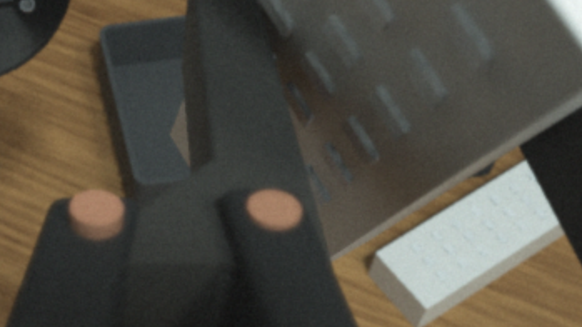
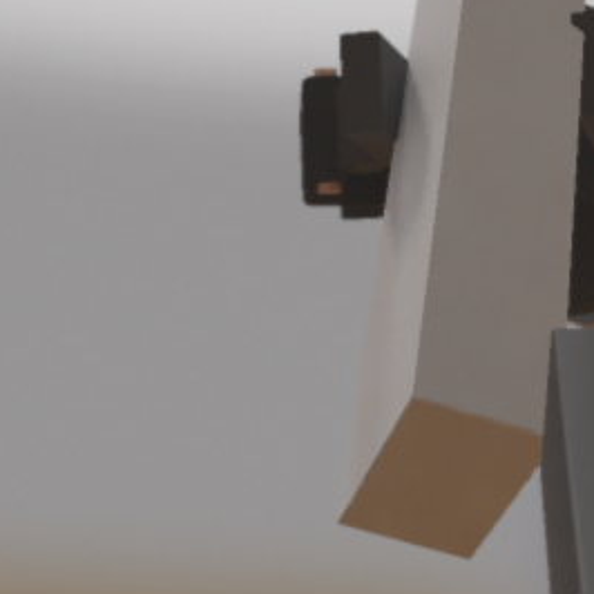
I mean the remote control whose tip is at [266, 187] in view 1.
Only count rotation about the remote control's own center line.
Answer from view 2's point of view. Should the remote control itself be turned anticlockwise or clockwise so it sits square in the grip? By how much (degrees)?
Anticlockwise, 28.5 deg
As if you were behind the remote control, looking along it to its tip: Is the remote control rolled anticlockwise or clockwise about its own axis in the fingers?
Anticlockwise
